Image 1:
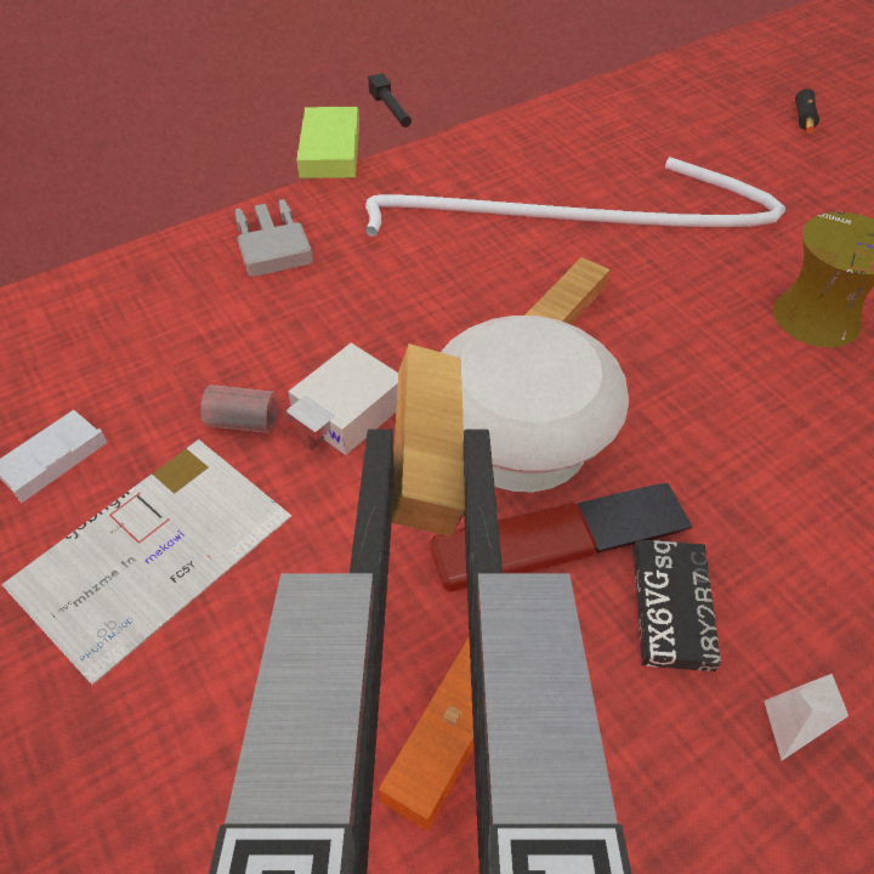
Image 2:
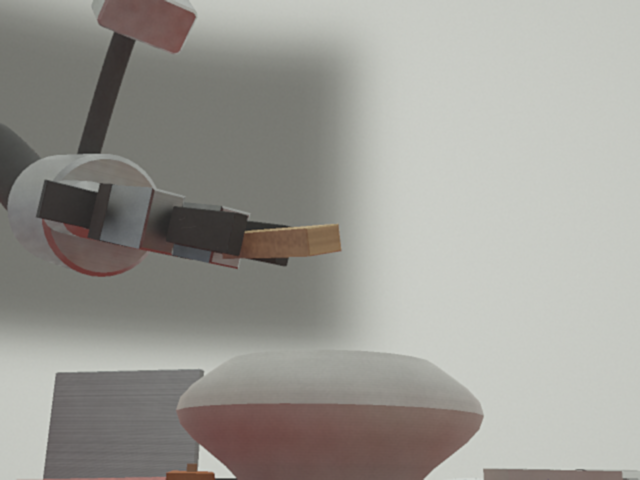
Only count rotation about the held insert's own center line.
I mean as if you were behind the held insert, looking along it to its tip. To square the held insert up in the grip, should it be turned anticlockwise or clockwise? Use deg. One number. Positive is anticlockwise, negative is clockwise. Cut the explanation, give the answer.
+18
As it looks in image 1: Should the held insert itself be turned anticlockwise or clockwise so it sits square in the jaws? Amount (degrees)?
Anticlockwise, 18°
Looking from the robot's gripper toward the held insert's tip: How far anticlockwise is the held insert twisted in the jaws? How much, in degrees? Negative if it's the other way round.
-18
